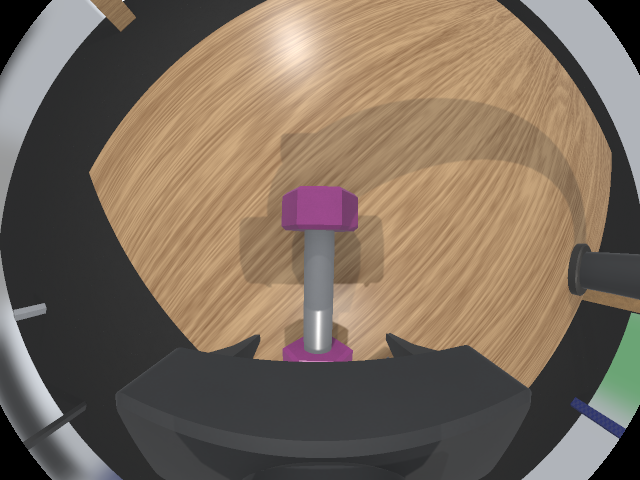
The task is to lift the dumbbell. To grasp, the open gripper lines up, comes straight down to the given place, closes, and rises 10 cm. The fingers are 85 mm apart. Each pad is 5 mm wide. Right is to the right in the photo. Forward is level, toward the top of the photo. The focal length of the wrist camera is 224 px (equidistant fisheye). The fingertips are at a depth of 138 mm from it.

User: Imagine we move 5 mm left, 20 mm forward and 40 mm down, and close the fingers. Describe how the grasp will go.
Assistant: It's held firmly, and lifts cleanly.

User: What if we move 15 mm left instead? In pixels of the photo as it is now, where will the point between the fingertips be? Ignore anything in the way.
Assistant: (300, 339)

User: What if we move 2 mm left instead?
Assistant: (319, 339)
